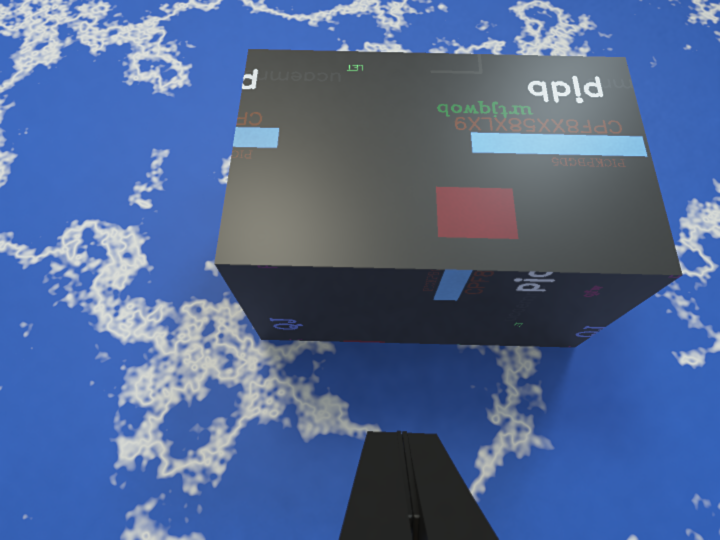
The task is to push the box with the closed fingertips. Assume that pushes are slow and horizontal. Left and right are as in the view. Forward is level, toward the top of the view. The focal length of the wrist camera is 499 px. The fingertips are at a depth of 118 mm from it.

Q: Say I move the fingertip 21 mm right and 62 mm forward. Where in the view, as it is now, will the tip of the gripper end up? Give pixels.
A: [466, 218]

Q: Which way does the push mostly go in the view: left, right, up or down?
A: up

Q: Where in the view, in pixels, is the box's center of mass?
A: [426, 211]

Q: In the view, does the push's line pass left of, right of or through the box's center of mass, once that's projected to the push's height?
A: Right of it

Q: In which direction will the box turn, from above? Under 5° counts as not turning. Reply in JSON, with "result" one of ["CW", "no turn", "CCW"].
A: {"result": "CCW"}

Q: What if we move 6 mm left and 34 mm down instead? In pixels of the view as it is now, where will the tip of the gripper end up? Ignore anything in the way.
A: [369, 456]

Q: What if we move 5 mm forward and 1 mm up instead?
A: [400, 424]
